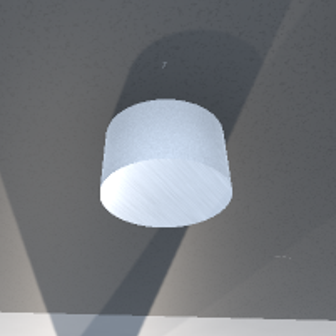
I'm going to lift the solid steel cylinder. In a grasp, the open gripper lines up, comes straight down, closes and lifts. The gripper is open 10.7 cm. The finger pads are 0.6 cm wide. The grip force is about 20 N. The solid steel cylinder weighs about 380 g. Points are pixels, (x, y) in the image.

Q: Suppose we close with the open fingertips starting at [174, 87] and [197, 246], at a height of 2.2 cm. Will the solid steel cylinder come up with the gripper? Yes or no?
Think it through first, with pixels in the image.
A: Way in: clear.
The fingers overlap it by 0.4 cm from their tips.
Width at the pads: 4.6 cm
Once gripped, the pads press on it about 15° from head-on.
Weight: about 380 g
Center of mass: [165, 165], 0.9 cm horizontally from the middle of where it's gripped
The pads can hold that.
Answer: Yes
